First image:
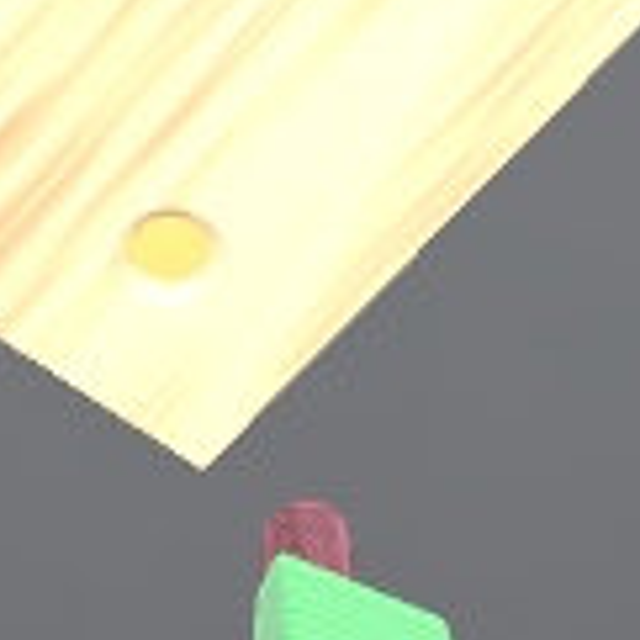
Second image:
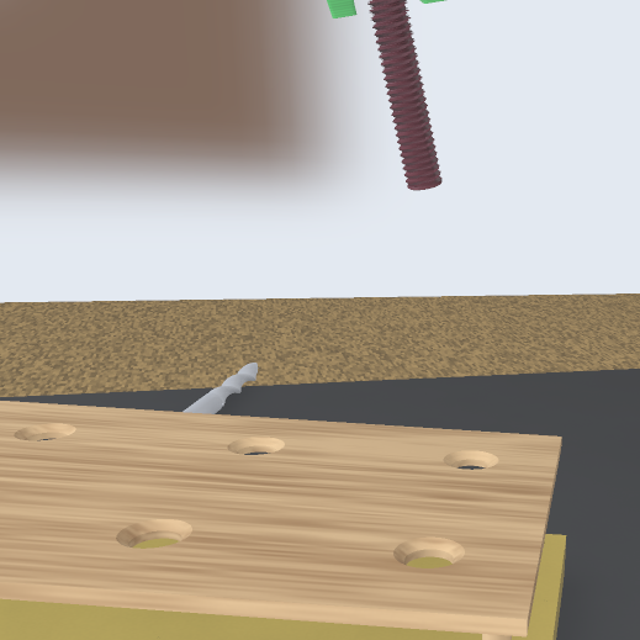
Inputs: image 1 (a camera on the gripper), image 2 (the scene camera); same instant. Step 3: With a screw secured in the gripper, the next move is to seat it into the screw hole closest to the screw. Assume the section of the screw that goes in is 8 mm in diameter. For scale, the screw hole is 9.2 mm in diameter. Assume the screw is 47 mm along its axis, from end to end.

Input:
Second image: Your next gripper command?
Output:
Swing the screw's tail end 11° to the right and 11° away from the viewer, pivoting on its tip. Shift the screw 10.5 mm to the right and 6.6 mm toward the viewer. Then guide it straight in.
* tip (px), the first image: x=307, y=539
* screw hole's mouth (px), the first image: x=169, y=259
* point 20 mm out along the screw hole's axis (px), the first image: x=173, y=353
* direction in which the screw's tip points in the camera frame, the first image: [-0.01, -0.30, 0.95]
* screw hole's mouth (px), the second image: x=471, y=459
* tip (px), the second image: x=425, y=185
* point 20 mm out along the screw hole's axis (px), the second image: x=472, y=377
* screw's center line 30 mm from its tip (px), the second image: x=393, y=33
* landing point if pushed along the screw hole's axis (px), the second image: x=426, y=450
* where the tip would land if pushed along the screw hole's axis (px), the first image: x=266, y=211

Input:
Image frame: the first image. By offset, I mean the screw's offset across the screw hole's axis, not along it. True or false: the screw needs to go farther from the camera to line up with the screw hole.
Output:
True

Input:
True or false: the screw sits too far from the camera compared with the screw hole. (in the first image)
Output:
False
